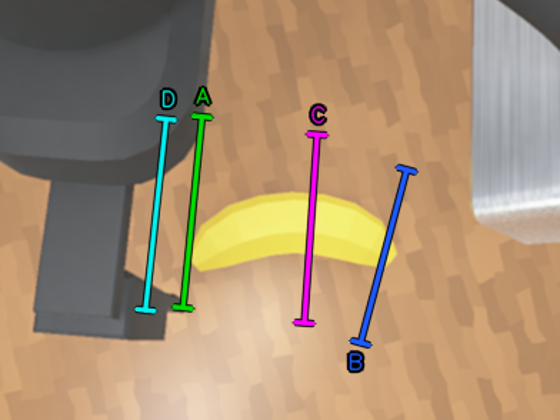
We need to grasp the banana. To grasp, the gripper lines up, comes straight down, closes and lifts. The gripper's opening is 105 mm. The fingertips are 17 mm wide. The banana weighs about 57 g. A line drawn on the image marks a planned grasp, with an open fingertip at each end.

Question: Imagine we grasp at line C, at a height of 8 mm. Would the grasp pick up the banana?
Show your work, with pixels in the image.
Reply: Open fingertips: [304, 322] and [317, 134]
Way in: clear.
The fingers overlap it by 21 mm from their tips.
Width at the pads: 32 mm
Once gripped, the pads press on it head-on.
Weight: about 57 g
Center of mass: [292, 230], 13 mm horizontally from the middle of where it's gripped
The pads can hold that.
Answer: Yes
